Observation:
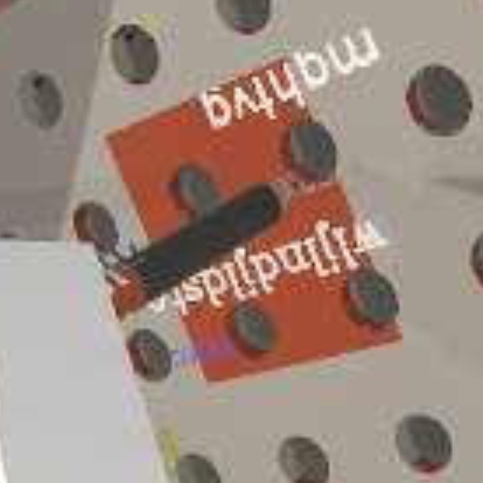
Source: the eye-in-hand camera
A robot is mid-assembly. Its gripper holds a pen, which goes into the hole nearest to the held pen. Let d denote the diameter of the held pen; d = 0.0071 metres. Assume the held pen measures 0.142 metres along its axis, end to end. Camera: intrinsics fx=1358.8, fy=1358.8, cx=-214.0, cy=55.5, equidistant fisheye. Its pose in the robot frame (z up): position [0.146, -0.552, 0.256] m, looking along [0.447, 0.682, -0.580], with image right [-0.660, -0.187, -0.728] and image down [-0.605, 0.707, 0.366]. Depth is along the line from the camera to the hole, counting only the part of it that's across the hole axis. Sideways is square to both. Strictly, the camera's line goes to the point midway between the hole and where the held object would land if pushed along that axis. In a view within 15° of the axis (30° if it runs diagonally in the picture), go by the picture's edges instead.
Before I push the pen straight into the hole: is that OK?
Not yet. Shift the pen 4 mm up in the image and 2 mm away from the camera. Then slide it straight in.
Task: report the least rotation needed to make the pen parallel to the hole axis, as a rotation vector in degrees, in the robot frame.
[0, 0, 0]
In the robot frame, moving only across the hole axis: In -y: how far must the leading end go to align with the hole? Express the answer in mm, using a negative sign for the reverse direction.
-1
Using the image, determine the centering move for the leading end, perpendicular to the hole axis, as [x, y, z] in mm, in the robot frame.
[4.1, 0.8, -0.4]
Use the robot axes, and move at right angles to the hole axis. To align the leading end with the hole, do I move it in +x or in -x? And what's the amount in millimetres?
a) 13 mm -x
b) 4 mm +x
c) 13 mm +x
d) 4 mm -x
b
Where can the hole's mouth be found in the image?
[308, 151]
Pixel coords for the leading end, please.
[297, 184]
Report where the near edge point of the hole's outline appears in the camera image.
[331, 136]
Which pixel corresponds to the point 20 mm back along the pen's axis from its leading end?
[226, 227]
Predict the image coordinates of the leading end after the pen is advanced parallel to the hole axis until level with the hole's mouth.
[328, 164]
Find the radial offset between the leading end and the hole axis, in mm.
4
